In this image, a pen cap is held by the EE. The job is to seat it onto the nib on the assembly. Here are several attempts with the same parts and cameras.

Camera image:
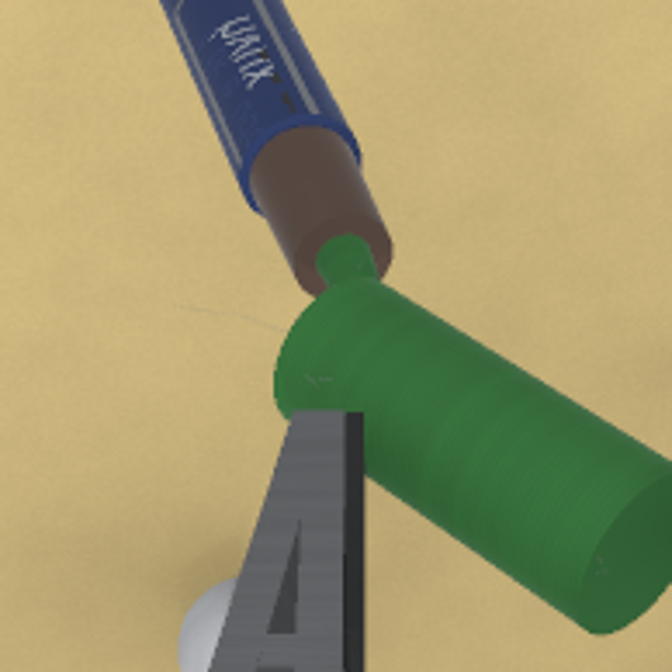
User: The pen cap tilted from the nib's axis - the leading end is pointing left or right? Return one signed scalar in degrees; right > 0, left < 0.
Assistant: -26
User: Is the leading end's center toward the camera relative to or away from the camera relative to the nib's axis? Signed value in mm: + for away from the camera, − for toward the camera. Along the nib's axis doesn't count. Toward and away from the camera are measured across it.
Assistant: -1.5
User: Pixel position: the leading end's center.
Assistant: (334, 351)

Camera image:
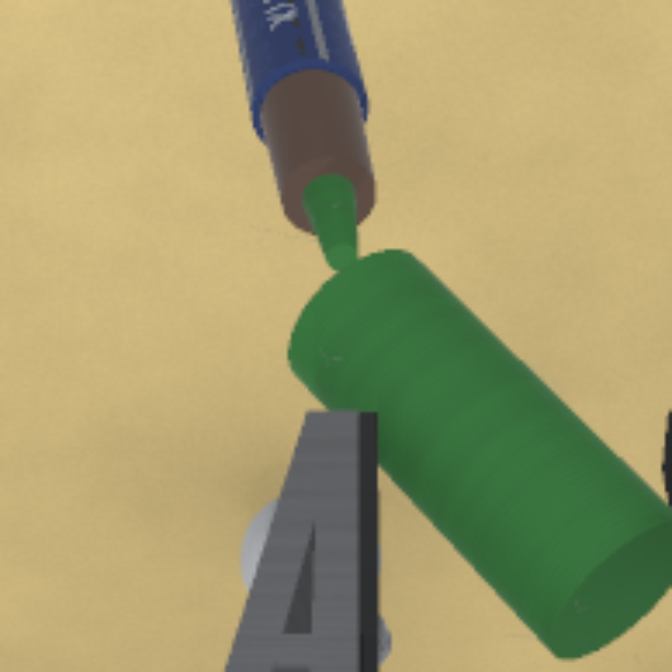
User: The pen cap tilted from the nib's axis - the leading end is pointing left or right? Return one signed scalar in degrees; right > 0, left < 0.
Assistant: -26
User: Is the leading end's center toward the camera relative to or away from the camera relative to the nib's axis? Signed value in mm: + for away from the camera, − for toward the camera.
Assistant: -6.9
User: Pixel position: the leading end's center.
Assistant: (355, 315)

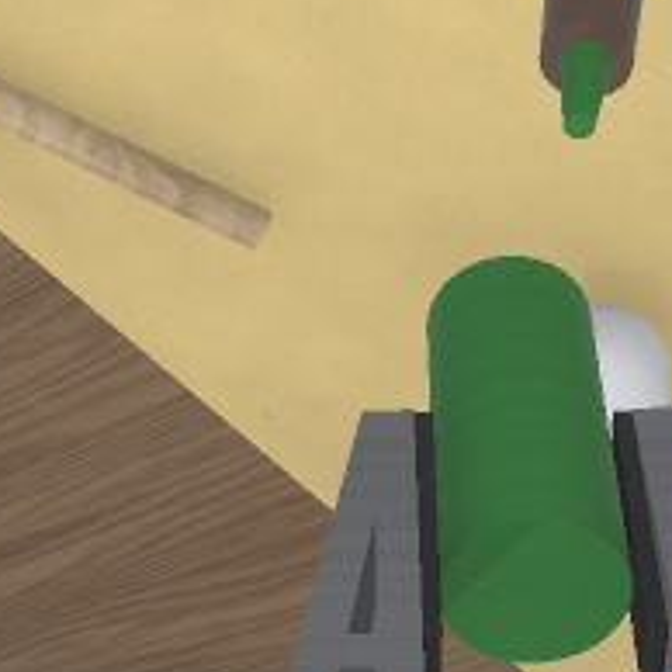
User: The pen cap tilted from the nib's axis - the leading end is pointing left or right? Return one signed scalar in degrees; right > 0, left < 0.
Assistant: -8
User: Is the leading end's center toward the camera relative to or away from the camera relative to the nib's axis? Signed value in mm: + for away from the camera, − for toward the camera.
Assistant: -0.2
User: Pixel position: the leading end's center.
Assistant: (508, 322)

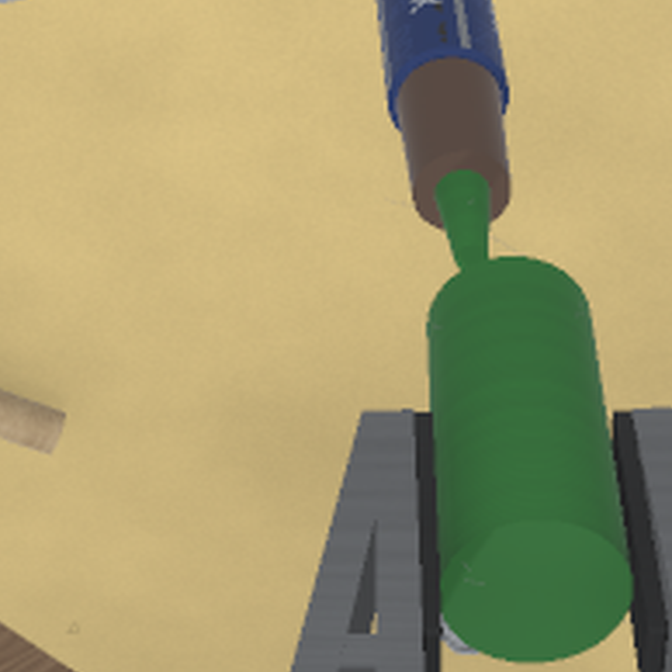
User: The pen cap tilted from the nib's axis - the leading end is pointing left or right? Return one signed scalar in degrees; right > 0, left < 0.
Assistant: 2
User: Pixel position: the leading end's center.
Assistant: (508, 322)
